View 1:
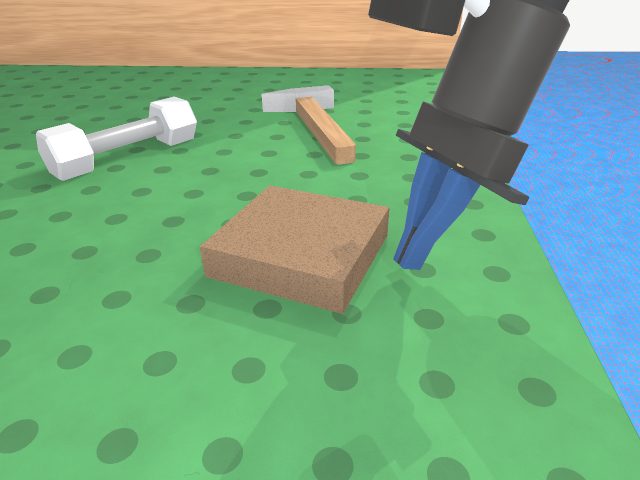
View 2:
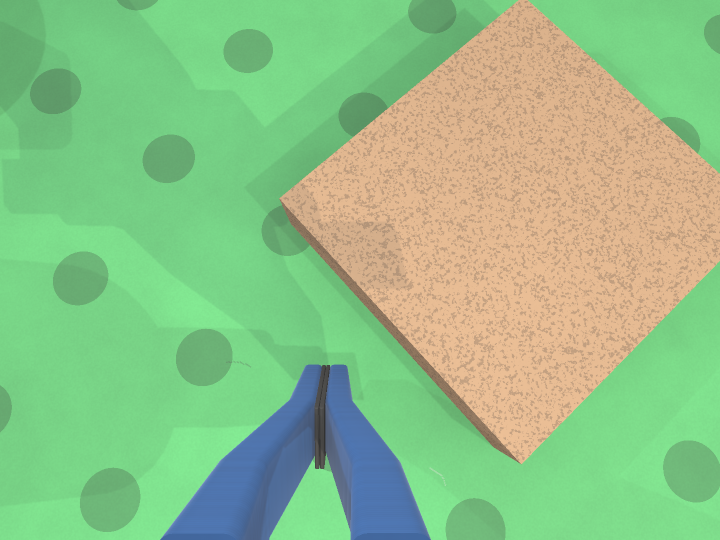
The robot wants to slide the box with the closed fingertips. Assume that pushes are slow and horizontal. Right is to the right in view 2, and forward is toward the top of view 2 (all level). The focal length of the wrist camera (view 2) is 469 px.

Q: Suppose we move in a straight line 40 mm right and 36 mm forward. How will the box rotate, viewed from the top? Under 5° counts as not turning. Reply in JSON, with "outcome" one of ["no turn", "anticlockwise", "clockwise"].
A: {"outcome": "no turn"}

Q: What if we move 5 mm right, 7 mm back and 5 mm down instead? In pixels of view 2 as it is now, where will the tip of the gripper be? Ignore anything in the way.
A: (340, 409)
